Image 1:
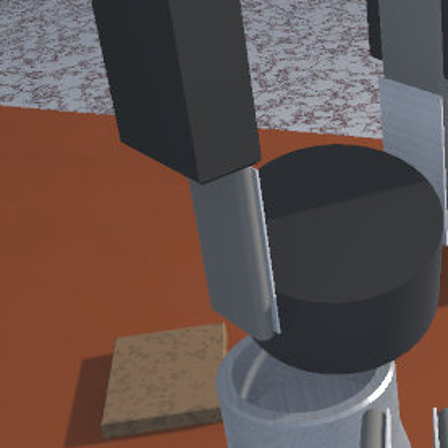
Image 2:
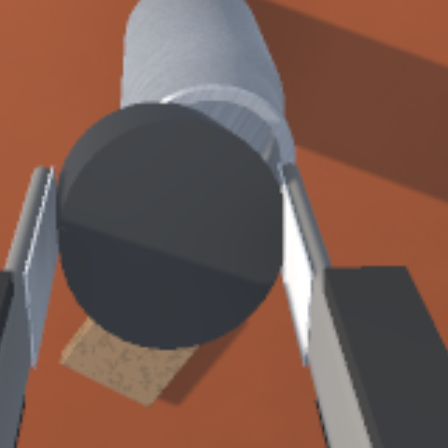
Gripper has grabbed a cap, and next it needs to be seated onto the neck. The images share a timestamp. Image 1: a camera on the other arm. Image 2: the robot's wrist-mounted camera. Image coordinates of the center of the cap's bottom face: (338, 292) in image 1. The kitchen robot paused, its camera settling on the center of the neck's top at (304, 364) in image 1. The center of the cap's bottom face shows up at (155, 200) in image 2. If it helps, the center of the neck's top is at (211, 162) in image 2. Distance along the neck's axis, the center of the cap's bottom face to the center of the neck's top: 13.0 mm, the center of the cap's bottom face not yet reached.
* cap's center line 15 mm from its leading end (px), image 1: (336, 254)
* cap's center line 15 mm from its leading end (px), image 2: (165, 217)
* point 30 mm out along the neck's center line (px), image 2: (222, 226)
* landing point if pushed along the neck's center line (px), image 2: (154, 174)
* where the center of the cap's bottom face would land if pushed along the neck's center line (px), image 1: (343, 333)

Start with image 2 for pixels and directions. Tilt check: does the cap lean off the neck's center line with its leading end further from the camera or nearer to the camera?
further

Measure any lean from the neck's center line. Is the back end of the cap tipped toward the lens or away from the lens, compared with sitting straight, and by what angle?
Toward the lens, 16°

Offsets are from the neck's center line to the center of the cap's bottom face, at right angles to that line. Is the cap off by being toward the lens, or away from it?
Away from the lens, 2.2 mm.

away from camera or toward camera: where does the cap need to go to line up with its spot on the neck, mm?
toward camera, 2.2 mm

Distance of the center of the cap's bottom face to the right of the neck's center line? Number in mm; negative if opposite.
-15.9
